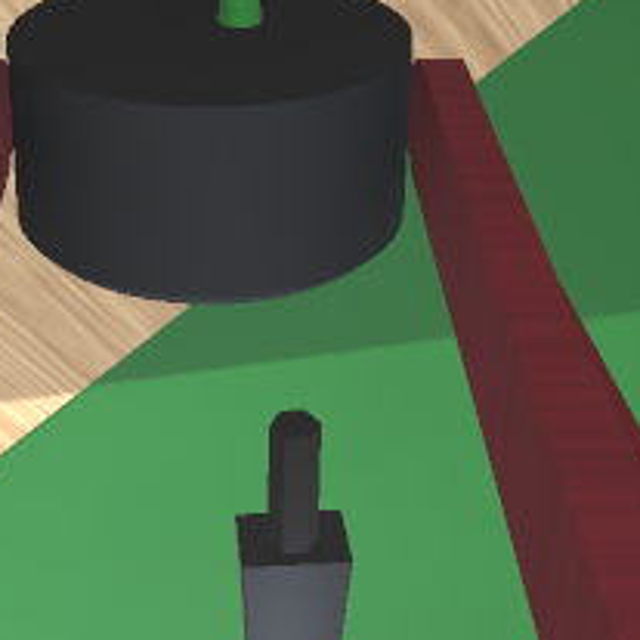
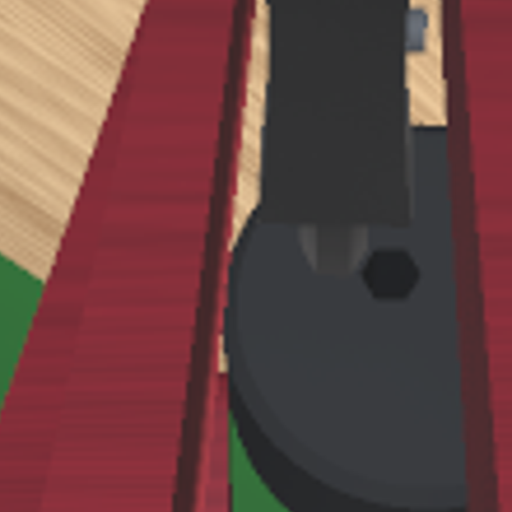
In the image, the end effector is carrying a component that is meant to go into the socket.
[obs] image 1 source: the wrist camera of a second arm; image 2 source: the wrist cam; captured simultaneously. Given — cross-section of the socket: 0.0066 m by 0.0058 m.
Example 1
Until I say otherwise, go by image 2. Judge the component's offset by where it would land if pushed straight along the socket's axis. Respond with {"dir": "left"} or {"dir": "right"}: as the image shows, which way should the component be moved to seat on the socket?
{"dir": "right"}
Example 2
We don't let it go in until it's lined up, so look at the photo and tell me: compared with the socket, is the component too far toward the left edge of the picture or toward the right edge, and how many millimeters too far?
Toward the left edge, 5.8 mm
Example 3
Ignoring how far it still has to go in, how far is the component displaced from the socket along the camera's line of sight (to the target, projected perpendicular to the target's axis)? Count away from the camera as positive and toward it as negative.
-8.1 mm
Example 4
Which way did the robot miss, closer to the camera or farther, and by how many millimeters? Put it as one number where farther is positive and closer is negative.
-8.1 mm
